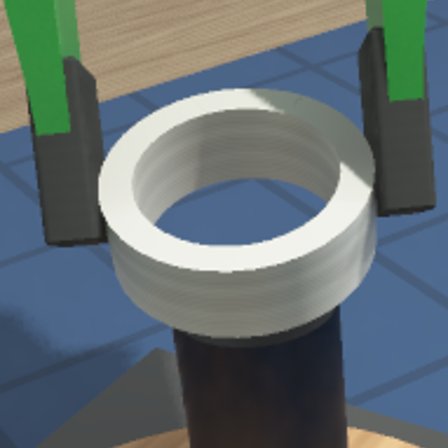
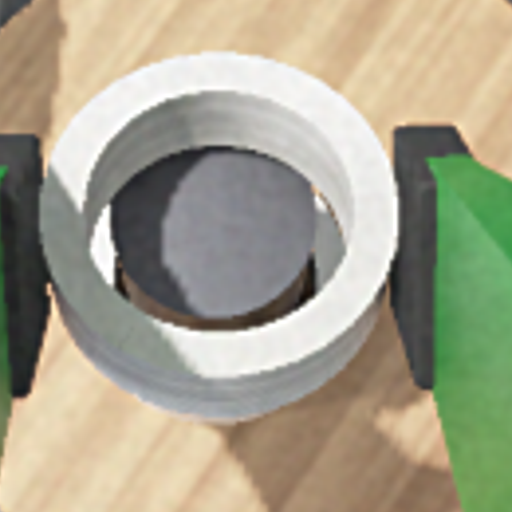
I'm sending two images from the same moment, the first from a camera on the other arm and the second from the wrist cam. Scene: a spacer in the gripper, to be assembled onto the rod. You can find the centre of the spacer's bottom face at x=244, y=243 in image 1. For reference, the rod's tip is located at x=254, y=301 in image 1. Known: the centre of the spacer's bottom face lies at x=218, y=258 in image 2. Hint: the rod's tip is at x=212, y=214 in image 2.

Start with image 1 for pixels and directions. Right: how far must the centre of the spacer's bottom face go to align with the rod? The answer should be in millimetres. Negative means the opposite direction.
0.4
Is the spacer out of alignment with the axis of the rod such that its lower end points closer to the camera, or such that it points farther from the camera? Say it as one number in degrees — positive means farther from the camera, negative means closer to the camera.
14
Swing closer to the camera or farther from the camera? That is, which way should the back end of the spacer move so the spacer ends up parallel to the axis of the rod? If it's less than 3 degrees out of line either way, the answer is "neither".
farther
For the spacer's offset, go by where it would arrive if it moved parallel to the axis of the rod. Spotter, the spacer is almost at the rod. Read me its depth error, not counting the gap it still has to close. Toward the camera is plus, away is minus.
-5.6 mm
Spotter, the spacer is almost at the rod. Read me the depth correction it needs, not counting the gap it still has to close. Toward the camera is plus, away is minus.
+5.6 mm
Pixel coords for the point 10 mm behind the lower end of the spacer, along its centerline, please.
x=236, y=182
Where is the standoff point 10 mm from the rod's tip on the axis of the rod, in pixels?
x=246, y=231
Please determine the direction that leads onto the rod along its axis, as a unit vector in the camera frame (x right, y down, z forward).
[0.08, 0.77, 0.63]
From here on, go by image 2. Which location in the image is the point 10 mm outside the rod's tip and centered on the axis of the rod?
x=212, y=192
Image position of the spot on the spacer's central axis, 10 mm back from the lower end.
x=219, y=213
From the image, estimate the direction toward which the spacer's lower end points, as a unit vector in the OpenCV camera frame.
[-0.02, 0.42, 0.91]
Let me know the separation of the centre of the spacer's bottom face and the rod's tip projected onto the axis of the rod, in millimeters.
5.3
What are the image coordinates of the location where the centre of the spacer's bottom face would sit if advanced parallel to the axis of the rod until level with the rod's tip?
x=219, y=267
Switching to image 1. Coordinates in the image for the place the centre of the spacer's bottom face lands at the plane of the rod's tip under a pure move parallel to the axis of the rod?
x=248, y=279
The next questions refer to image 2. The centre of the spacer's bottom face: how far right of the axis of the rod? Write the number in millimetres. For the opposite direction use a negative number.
0.7
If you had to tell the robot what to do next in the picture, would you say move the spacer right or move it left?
I'd say move it left.
